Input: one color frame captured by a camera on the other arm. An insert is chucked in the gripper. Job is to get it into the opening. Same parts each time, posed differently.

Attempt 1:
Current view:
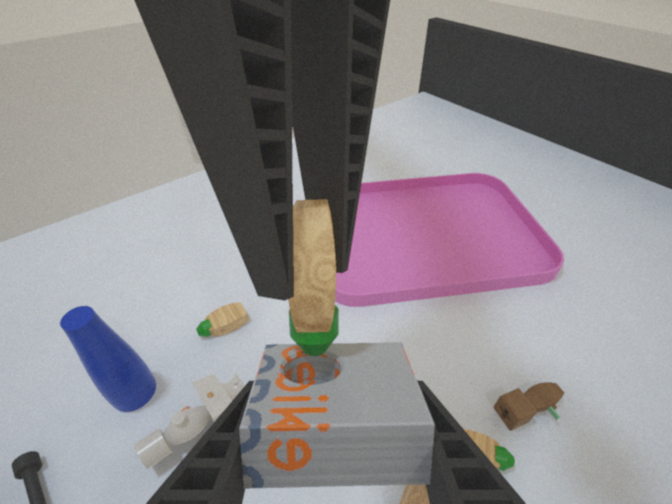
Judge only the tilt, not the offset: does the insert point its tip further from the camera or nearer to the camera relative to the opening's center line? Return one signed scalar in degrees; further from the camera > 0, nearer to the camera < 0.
0.8
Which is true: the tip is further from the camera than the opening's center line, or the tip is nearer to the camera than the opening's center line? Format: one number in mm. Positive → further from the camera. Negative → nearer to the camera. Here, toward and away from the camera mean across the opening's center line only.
7
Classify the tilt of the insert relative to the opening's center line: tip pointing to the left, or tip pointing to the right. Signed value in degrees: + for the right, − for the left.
0.5
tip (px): (314, 350)
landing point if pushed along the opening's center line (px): (314, 353)
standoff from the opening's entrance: 1 mm

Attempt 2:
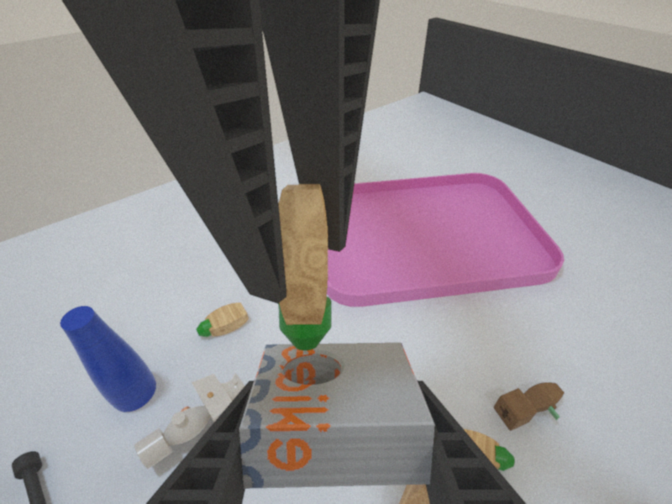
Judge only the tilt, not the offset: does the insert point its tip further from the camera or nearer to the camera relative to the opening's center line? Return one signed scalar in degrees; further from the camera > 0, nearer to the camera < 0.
0.0
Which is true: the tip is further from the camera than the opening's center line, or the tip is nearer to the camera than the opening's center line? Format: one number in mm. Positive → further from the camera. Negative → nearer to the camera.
1
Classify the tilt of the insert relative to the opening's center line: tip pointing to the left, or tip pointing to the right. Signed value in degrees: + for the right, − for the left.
0.0
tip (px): (306, 344)
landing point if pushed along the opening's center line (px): (306, 363)
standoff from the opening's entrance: 6 mm

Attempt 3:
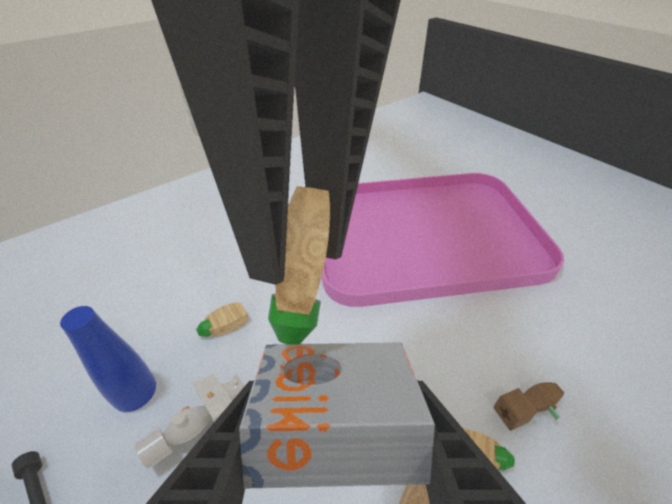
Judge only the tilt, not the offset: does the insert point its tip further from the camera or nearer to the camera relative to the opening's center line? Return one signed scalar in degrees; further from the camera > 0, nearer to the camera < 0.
-14.8
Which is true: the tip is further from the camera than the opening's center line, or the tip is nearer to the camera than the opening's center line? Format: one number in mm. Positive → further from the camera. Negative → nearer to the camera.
5
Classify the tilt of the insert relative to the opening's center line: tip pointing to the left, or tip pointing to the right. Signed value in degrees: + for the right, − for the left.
-10.5
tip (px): (289, 341)
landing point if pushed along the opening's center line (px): (290, 357)
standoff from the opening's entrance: 5 mm

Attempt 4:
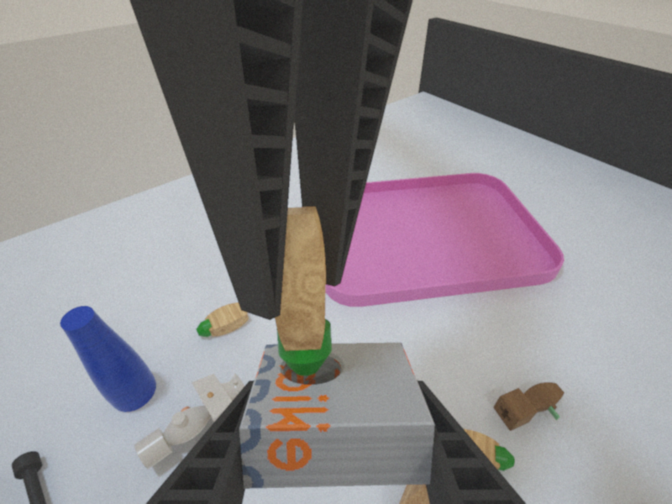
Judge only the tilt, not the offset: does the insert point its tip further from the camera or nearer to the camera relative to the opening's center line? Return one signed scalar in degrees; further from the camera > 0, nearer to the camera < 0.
-1.4
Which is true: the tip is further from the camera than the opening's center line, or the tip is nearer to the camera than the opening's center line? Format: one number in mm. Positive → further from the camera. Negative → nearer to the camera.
-2
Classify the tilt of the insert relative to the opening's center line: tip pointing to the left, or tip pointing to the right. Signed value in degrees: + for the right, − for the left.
1.8
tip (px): (306, 369)
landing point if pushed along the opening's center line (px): (306, 370)
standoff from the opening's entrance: 0 mm

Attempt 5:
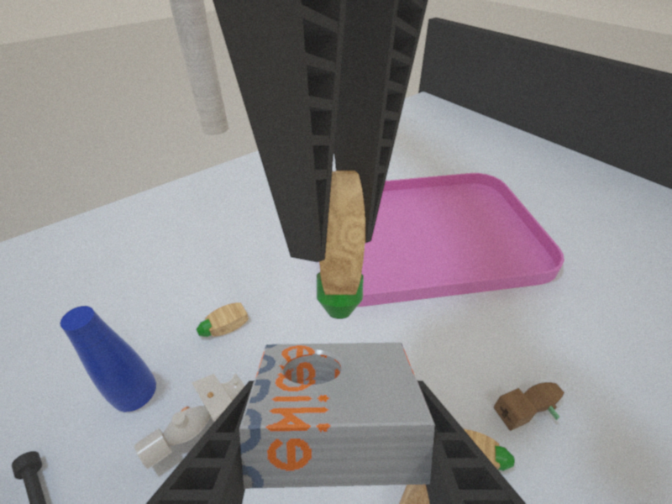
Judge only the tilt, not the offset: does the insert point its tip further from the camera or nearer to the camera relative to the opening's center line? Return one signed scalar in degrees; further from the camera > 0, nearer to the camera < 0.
0.5
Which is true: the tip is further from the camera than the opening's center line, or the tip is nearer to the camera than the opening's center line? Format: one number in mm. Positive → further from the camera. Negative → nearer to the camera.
15
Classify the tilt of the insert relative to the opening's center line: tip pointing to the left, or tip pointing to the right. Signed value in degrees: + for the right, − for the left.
-0.7
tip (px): (339, 314)
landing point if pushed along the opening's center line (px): (339, 339)
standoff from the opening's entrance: 8 mm

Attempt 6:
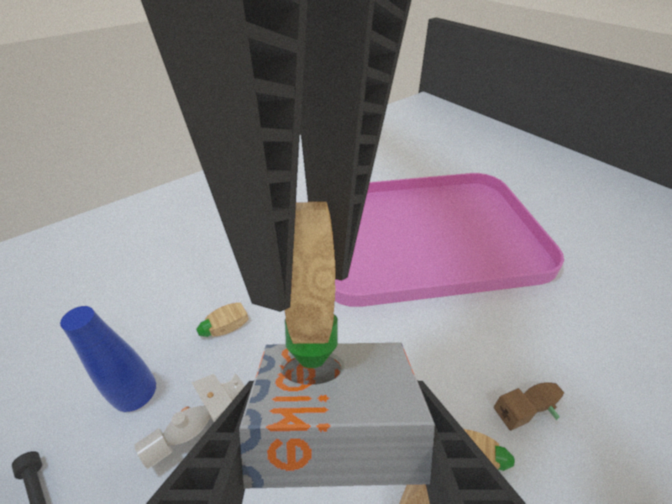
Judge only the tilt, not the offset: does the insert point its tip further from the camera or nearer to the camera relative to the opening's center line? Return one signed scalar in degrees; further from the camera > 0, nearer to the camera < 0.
0.0
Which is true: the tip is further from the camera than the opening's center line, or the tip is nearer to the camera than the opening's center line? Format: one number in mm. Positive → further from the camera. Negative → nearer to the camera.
0
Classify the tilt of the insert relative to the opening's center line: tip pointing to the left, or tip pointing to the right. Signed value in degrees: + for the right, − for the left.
0.0
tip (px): (312, 362)
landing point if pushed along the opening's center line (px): (312, 365)
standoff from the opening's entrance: 1 mm

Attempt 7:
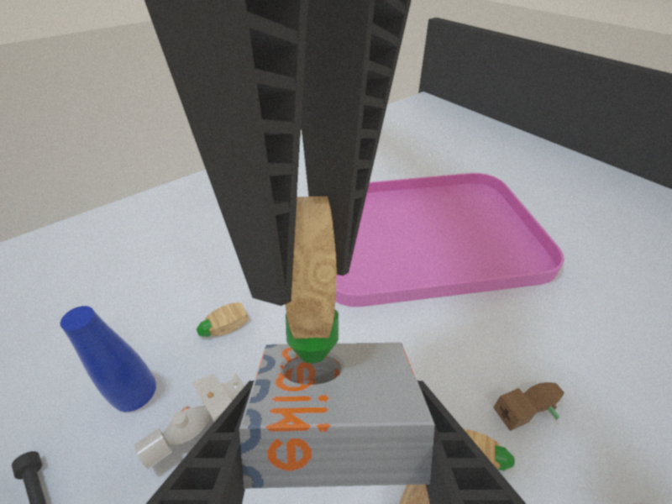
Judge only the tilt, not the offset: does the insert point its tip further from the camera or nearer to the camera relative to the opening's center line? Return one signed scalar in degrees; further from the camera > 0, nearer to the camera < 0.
0.1
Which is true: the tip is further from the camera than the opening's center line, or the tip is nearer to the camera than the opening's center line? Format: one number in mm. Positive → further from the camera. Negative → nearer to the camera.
0
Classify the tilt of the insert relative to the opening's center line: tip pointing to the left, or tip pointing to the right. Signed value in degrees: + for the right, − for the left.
0.0
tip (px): (312, 357)
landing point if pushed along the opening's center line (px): (313, 365)
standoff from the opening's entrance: 3 mm

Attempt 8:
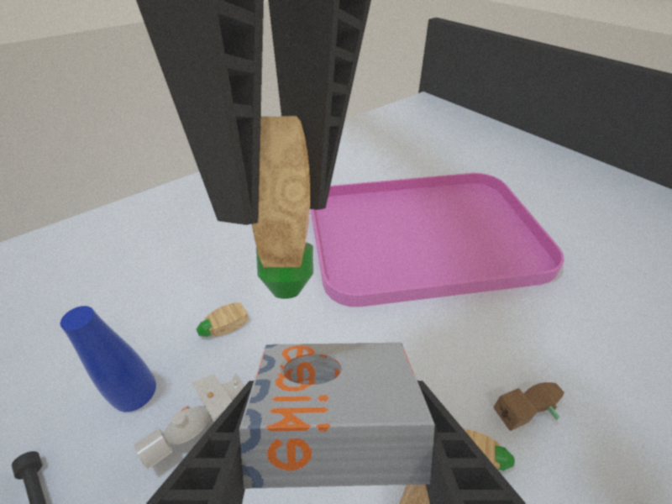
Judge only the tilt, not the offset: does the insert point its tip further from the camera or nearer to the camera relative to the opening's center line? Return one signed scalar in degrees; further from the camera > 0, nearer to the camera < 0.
-0.1
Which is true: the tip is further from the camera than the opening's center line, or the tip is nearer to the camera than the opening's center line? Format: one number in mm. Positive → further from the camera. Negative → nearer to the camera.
0
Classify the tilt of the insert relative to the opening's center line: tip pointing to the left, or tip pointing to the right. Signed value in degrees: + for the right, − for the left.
0.0
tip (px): (286, 294)
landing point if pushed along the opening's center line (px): (289, 368)
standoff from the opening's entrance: 21 mm
